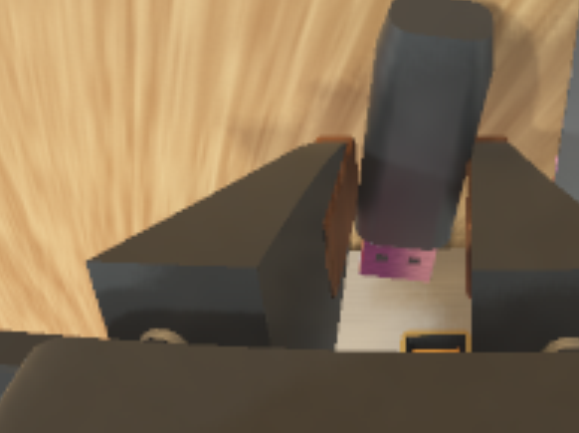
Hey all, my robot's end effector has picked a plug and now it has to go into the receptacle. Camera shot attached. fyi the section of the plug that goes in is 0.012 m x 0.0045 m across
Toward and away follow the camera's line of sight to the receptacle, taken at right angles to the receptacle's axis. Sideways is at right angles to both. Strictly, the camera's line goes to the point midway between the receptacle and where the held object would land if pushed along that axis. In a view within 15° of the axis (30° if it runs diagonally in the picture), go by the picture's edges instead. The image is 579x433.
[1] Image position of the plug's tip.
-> (394, 268)

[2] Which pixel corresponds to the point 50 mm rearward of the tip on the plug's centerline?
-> (438, 33)

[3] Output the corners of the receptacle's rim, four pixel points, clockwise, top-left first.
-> (405, 335), (466, 334), (465, 358), (404, 358)

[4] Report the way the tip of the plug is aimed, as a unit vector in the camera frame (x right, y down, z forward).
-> [-0.18, 0.68, 0.71]

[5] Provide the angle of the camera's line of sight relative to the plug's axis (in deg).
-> 36°

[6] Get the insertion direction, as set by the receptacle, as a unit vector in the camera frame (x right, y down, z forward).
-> [0.08, 0.48, 0.87]

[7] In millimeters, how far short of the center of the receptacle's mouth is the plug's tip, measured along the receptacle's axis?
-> 34 mm

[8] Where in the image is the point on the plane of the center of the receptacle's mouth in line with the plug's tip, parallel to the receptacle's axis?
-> (422, 327)

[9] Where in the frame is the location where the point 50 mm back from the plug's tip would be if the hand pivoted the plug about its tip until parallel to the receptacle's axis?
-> (321, 109)

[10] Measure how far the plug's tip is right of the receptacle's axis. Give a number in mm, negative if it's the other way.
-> -1

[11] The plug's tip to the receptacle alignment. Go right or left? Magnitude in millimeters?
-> right, 1 mm

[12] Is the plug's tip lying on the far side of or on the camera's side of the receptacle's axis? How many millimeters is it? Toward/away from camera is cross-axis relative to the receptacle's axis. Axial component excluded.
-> far side, 5 mm

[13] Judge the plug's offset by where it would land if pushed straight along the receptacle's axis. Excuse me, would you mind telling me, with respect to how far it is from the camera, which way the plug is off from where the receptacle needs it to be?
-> Too far from the camera

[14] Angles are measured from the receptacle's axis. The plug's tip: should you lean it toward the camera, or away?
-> away

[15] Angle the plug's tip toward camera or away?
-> away

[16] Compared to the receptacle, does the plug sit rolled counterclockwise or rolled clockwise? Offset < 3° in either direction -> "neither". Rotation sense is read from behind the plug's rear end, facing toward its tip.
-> neither

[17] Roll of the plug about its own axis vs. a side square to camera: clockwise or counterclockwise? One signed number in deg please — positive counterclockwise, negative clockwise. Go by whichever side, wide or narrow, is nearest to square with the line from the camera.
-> 6

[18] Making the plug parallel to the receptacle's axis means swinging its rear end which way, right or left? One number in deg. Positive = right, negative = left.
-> -20

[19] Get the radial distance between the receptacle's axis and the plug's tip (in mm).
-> 5 mm
